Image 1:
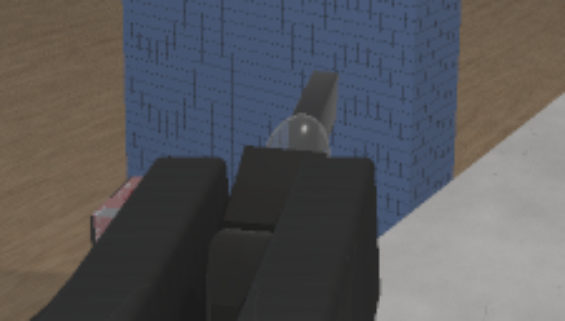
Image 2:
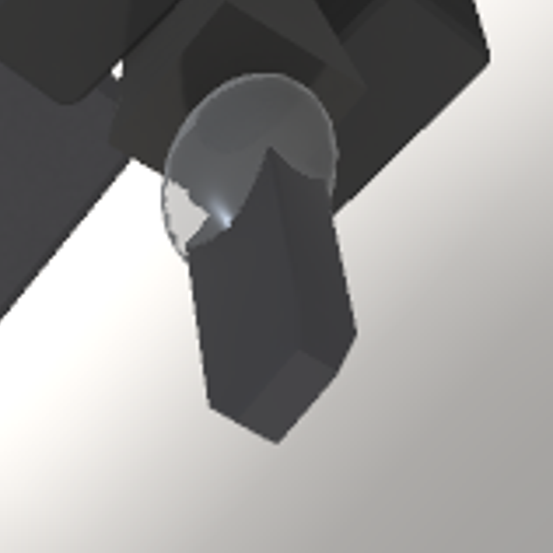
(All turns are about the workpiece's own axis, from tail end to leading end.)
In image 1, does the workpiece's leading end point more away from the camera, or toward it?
Away
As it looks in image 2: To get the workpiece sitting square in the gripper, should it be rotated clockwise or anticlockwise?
Clockwise
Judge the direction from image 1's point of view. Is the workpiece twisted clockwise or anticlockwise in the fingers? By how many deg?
Clockwise, 6 degrees
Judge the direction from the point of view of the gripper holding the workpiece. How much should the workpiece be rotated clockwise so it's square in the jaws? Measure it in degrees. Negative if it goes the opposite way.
-6
